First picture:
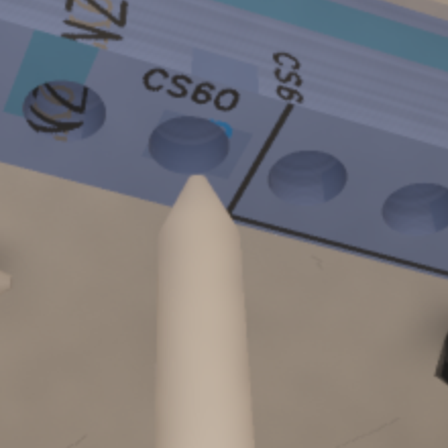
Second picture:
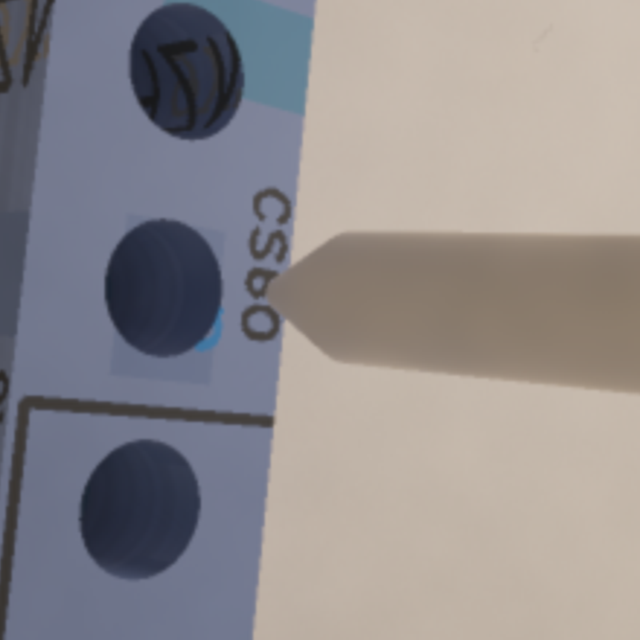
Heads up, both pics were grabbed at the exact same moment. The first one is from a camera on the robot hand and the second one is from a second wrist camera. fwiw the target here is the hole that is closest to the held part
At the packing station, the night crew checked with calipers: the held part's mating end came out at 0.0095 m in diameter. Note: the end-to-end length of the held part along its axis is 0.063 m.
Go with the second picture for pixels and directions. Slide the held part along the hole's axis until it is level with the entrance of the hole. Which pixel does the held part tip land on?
(205, 293)
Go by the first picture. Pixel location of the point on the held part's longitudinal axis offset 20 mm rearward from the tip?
(201, 327)
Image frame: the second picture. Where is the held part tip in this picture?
(278, 293)
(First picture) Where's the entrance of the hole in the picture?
(188, 145)
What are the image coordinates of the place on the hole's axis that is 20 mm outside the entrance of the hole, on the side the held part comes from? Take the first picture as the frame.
(185, 275)
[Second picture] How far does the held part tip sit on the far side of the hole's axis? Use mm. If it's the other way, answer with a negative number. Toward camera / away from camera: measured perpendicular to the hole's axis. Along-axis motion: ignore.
+3.8
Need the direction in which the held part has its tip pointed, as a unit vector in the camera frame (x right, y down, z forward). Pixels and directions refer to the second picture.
[-0.73, -0.05, 0.68]
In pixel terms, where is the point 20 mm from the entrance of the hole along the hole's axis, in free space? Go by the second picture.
(333, 287)
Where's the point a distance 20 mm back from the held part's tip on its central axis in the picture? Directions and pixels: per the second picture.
(469, 304)
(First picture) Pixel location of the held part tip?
(197, 181)
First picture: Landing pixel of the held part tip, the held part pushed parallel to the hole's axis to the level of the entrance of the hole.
(198, 126)
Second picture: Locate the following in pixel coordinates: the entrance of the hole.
(165, 288)
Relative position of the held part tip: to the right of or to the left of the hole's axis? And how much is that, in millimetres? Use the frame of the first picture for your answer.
right, 1.2 mm
